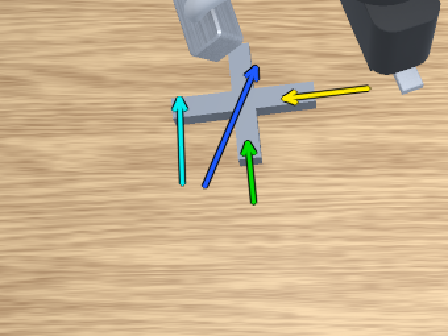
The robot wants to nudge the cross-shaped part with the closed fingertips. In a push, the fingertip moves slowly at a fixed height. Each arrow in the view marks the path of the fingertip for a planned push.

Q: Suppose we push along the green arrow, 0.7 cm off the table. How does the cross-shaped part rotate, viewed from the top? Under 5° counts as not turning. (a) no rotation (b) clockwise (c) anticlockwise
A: a
